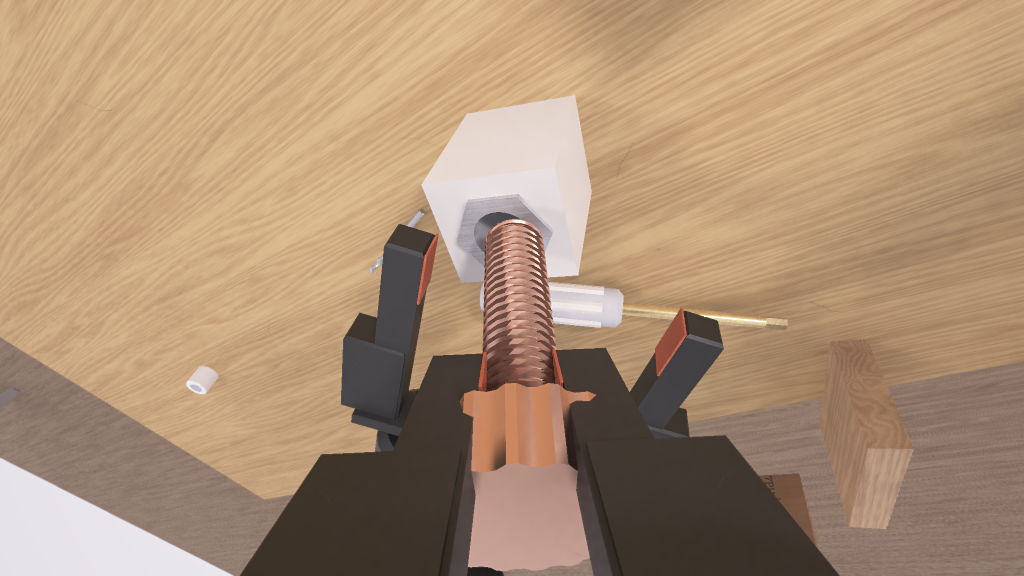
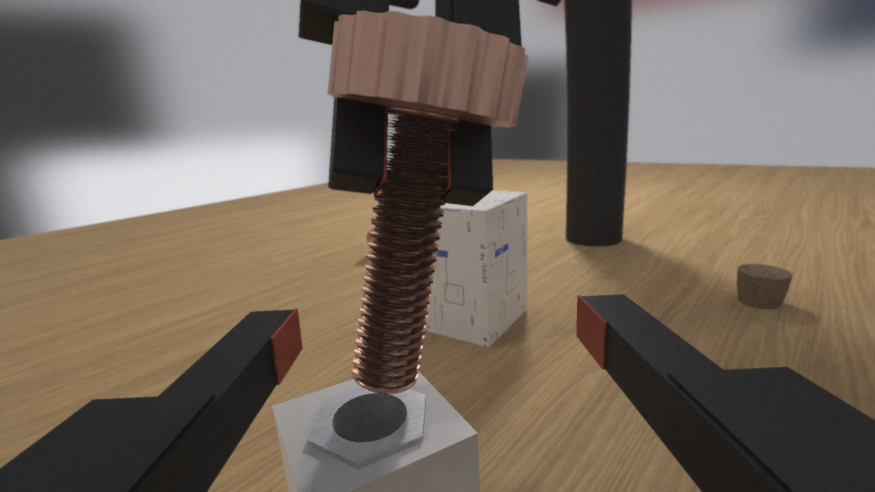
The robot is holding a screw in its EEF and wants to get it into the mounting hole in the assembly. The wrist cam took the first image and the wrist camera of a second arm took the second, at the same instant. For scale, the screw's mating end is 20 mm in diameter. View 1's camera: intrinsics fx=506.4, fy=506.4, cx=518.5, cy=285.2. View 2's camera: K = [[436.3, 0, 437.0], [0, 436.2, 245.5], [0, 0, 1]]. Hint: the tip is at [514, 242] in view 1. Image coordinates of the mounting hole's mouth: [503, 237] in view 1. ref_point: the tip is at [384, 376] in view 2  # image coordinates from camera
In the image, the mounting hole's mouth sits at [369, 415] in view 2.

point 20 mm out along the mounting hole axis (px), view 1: [490, 273]
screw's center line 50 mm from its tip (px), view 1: [519, 357]
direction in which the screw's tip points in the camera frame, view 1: [-0.03, -0.66, 0.75]
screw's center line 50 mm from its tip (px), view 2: [408, 211]
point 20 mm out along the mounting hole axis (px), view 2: [362, 354]
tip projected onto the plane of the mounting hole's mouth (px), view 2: [387, 401]
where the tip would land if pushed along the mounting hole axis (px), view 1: [519, 227]
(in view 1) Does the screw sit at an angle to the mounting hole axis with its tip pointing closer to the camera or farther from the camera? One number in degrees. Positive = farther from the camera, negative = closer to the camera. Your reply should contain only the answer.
+4
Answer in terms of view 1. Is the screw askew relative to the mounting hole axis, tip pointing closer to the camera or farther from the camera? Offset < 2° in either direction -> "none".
farther
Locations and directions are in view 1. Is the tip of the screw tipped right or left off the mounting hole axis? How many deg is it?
left, 12°
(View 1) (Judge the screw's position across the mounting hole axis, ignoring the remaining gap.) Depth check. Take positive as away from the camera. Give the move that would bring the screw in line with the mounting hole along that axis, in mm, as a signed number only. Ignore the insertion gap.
+6.5
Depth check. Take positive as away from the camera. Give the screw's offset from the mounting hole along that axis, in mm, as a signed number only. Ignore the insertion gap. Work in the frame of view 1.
-6.5
